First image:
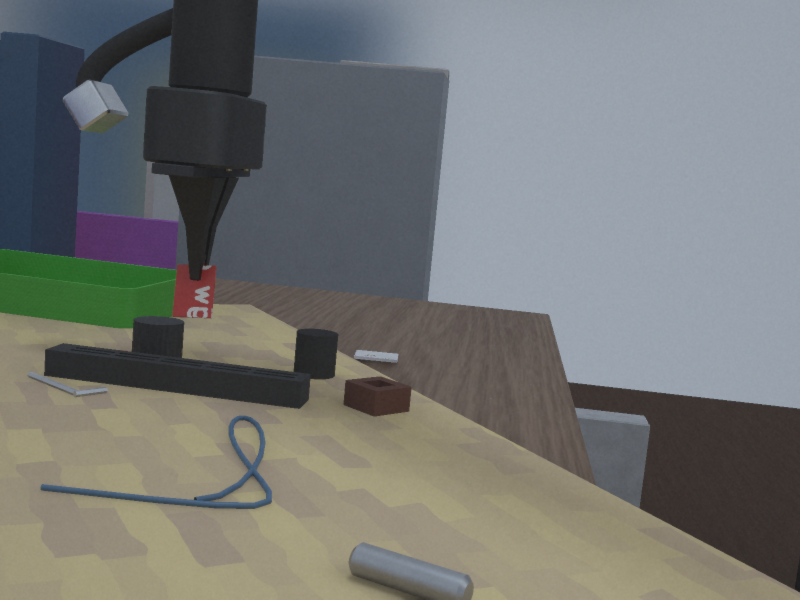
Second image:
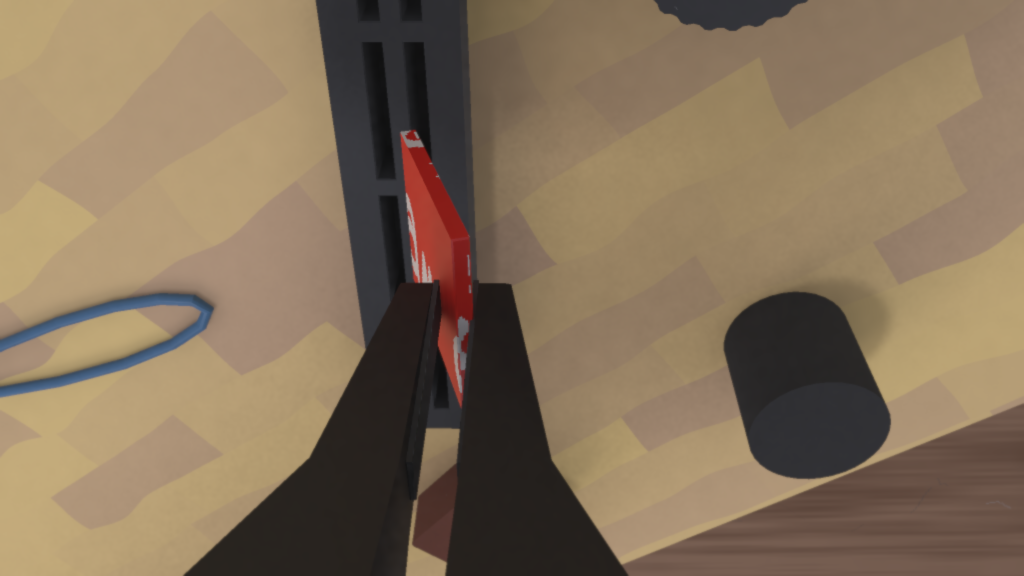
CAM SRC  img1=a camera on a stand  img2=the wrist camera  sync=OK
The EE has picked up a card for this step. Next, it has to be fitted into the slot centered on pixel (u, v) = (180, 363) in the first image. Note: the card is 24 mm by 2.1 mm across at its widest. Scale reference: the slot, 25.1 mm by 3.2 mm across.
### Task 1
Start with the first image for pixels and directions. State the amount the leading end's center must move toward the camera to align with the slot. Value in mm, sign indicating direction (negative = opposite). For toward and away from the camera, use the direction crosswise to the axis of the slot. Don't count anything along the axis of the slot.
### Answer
7.5
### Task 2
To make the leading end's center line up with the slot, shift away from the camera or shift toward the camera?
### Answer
Toward
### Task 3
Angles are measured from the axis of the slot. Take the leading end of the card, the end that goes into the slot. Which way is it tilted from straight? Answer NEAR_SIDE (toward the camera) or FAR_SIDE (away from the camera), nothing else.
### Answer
NEAR_SIDE
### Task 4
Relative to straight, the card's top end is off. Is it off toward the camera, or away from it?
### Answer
away
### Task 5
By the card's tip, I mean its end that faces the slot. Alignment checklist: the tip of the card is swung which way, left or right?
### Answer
left
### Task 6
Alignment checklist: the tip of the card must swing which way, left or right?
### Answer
right
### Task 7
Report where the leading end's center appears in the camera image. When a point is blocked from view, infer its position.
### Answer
(192, 317)
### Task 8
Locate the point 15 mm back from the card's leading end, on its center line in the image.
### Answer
(194, 292)
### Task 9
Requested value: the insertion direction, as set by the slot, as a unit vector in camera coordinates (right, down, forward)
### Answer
[-0.09, 0.99, 0.14]
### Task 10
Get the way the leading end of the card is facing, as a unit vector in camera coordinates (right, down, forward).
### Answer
[-0.06, 0.98, -0.17]
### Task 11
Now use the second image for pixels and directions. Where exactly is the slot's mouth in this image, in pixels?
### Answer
(379, 114)
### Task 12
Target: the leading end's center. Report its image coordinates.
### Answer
(414, 207)
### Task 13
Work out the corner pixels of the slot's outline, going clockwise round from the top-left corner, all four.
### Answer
(361, 42), (382, 42), (395, 179), (377, 179)
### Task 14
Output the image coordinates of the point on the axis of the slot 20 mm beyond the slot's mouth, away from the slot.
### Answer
(360, 173)
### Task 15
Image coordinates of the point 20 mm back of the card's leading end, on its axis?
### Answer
(443, 276)
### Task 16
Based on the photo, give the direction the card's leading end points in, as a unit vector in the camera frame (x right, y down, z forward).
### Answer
[-0.28, -0.52, 0.81]
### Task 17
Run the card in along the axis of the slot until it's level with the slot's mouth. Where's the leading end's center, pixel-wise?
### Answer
(431, 125)
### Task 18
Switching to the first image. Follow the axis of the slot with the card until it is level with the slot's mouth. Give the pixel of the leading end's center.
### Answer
(189, 361)
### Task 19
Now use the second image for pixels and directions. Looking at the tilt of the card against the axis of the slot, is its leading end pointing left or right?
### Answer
Left
